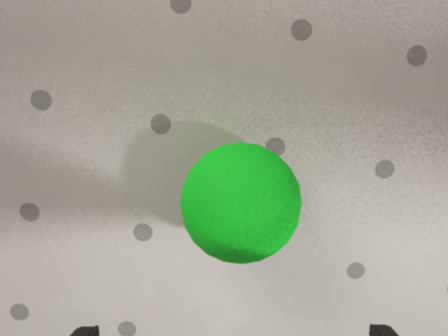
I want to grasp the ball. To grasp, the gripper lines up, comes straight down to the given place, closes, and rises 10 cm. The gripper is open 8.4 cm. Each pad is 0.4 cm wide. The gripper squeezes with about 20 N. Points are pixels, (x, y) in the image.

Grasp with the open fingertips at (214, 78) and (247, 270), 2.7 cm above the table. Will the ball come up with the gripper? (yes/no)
yes
